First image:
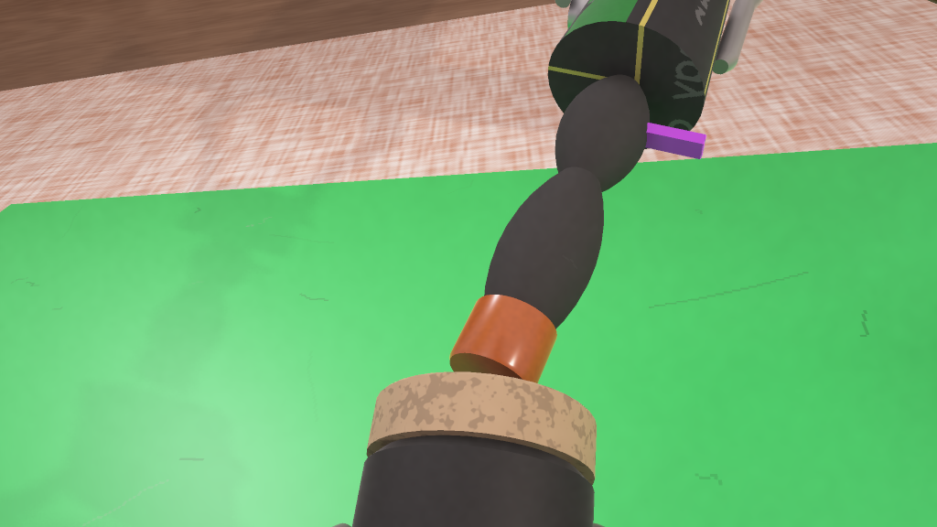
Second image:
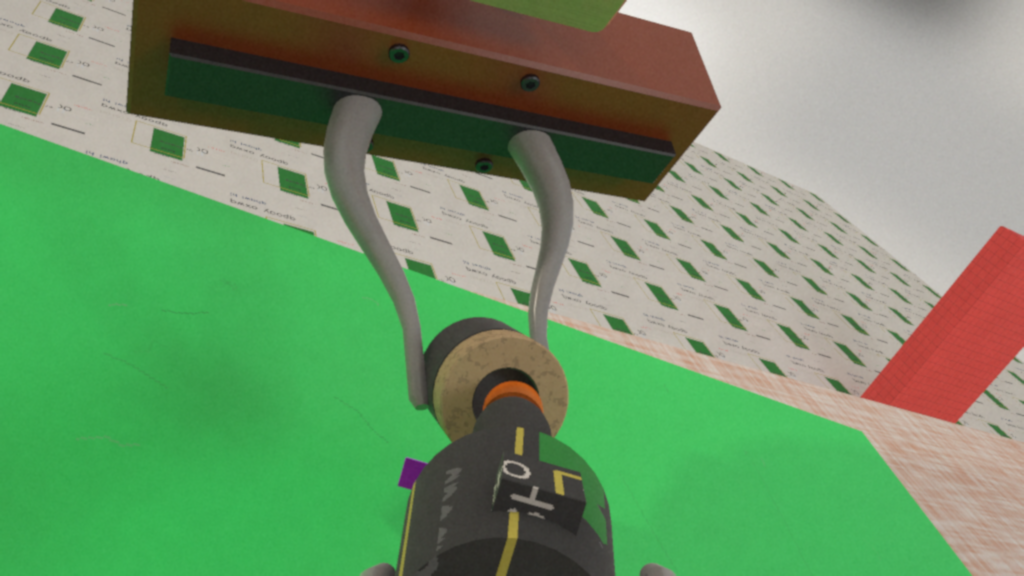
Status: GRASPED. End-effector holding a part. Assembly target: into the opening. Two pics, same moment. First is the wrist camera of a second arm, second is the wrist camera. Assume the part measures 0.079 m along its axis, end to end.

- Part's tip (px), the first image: (489, 378)
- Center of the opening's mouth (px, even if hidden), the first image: (485, 415)
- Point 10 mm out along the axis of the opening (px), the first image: (494, 336)
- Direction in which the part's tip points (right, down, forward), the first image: [-0.40, 0.76, -0.50]
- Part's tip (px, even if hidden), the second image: (513, 410)
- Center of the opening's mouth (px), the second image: (506, 401)
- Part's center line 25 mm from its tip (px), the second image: (511, 453)
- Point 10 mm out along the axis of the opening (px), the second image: (521, 415)
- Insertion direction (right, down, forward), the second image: [-0.28, -0.12, 0.95]
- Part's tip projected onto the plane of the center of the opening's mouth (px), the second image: (506, 403)
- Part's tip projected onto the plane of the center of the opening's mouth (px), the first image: (485, 416)

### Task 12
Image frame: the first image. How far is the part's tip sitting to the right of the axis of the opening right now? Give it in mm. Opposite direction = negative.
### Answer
0.0

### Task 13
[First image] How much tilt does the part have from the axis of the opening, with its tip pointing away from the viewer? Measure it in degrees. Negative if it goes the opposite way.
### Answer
-2.0

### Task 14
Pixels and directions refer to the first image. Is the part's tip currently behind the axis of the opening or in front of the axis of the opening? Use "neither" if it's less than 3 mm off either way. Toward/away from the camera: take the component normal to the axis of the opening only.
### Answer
neither

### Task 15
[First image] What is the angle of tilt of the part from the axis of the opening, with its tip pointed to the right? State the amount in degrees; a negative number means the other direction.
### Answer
-17.0

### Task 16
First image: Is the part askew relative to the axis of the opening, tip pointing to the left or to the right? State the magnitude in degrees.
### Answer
Left, 17.0°
